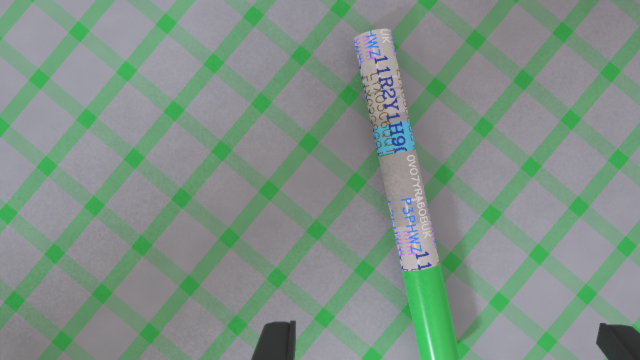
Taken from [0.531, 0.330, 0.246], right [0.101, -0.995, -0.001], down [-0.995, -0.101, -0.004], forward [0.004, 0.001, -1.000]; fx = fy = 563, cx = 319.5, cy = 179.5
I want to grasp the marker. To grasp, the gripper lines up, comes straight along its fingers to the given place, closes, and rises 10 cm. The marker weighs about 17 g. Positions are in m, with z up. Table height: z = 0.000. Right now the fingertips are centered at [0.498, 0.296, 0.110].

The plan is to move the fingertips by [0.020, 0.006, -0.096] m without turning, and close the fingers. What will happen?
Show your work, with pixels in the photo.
Open fingertips: [296, 218] and [473, 220]
Their height above the table: 0.014 m
Way in: clear.
The fingers overlap it by 0.003 m from their tips.
They meet a corner or a slope.
That's too steep for friction to hold.
Answer: It slips out as the fingers close.
